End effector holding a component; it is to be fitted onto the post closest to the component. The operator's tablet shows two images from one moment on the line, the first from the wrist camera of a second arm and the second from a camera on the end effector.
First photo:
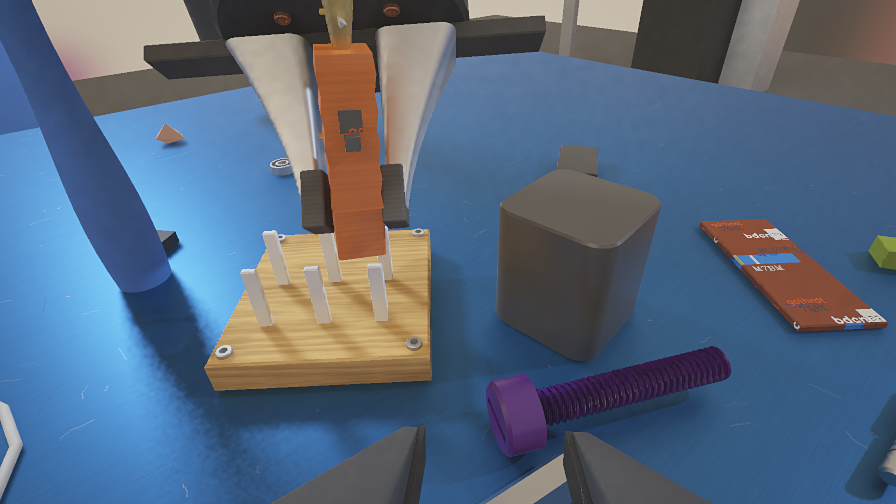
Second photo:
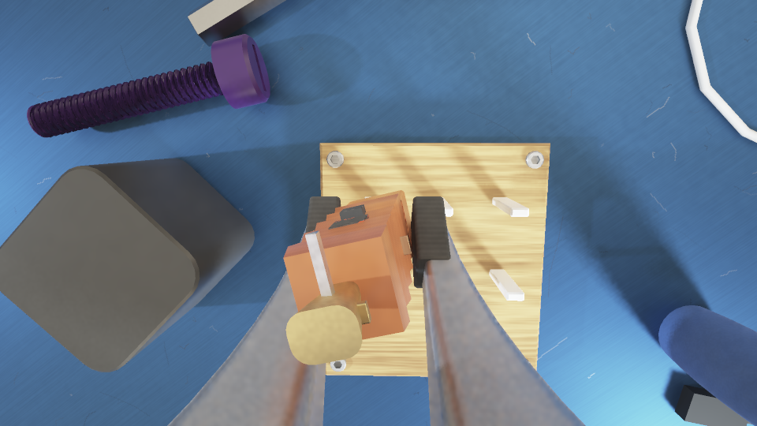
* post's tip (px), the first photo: (374, 264)

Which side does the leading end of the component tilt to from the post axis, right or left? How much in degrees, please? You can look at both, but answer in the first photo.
left, 3°

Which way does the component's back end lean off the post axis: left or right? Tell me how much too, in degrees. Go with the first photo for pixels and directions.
right, 3°
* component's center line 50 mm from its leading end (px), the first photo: (346, 101)
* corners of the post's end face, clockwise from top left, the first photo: (368, 263), (380, 263), (380, 265), (368, 266)
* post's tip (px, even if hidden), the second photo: (368, 211)

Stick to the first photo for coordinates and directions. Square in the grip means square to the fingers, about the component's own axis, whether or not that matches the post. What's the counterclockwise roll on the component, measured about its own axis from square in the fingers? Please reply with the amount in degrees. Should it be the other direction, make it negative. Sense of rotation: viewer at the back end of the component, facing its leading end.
+14
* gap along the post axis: 6.9 mm
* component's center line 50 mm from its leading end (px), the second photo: (357, 267)
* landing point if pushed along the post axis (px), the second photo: (381, 214)
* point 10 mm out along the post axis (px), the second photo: (366, 217)

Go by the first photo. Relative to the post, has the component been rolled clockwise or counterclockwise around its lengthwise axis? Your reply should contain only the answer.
counterclockwise

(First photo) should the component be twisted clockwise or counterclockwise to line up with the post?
clockwise
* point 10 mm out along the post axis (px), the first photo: (370, 241)
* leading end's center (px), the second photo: (381, 218)
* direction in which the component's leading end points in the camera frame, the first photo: [-0.03, 0.83, 0.56]
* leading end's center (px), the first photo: (360, 247)
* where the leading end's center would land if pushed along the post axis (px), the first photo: (363, 263)

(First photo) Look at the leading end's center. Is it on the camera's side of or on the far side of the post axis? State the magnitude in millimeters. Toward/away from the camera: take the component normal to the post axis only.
far side, 1.6 mm

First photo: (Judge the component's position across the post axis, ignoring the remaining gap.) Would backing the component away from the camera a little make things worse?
Yes

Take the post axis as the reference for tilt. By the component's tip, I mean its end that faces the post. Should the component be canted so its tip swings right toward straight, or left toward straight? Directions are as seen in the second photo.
Left

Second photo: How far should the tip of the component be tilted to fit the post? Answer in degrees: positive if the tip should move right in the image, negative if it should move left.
-3°
